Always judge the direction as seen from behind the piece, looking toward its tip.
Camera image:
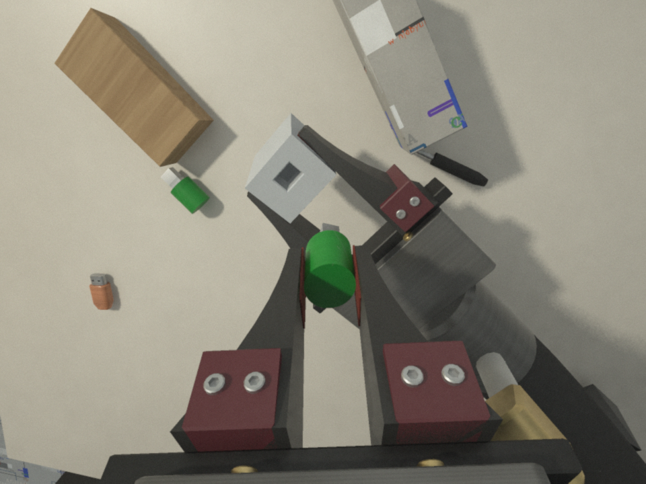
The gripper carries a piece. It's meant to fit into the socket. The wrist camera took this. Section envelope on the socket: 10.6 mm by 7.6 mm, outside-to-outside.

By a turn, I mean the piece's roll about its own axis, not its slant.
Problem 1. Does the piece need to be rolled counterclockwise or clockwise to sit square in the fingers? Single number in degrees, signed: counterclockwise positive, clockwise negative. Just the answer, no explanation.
17
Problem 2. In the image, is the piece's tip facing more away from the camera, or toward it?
Away
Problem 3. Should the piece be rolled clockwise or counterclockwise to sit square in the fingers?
Counterclockwise
